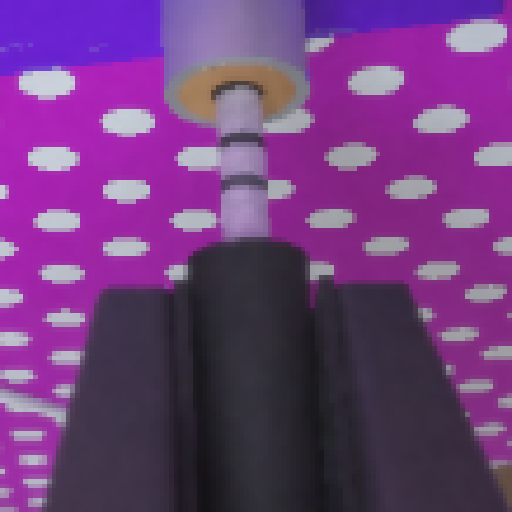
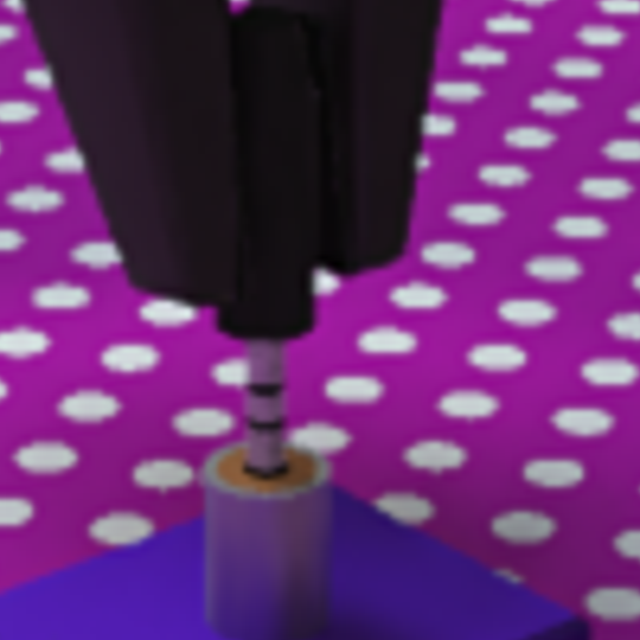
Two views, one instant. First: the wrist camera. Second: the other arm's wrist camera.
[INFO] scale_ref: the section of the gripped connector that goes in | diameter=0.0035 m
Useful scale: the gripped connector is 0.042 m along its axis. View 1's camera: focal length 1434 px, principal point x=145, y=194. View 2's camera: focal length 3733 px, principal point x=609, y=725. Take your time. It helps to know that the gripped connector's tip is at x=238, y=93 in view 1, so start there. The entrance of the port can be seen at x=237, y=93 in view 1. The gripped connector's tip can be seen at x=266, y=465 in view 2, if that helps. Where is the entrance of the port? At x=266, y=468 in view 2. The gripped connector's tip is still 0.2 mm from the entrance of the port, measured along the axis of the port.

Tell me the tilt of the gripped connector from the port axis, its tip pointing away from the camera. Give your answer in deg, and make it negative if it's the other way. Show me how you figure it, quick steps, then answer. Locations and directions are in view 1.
If it were straight, the gripped connector would be seen about 61° from end-on
It's seen about 61° from end-on
Its tail end leans 61 - 61 = 0°
So: 0

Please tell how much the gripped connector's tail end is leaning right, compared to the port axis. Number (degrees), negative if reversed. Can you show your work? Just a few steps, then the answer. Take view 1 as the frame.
Tip at x=238, y=93
30 mm back along its center line: x=258, y=480
If it were straight, that would be at x=258, y=480
The difference has a component of 0.1 px left
At about 14.67 px/mm, that's 0.1 / 14.67 = 0.0 mm
Its tail end leans asin(0.0 / 30) = 0° that way
So: 0

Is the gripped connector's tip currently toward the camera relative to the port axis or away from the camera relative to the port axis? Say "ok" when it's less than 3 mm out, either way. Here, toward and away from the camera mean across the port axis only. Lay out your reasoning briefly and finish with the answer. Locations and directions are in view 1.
View 1: tip at x=238, y=93, port at x=237, y=93
View 2: tip at x=266, y=465, port at x=266, y=468
Let g be the gap along the axis, d the offset away from view 1's camera, and s the offset to the right in view 1
s ≈ 0.1 mm
In view 1 it looks 0.0 mm out along the axis: 0.87 g + 0.49 d = 0.0
In view 2 it looks 0.2 mm out along the axis: 0.89 g - 0.38 d + 0.25 s = 0.2
Solving: g = 0.1 mm, d = -0.2 mm
So: ok
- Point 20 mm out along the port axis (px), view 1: x=249, y=339
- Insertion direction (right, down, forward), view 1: [-0.02, -0.90, 0.43]
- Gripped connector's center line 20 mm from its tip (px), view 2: x=264, y=257
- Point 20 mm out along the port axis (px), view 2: x=265, y=260
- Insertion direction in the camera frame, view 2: [-0.04, 0.86, 0.51]
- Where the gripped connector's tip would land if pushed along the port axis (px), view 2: x=266, y=467
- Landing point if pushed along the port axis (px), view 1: x=238, y=92
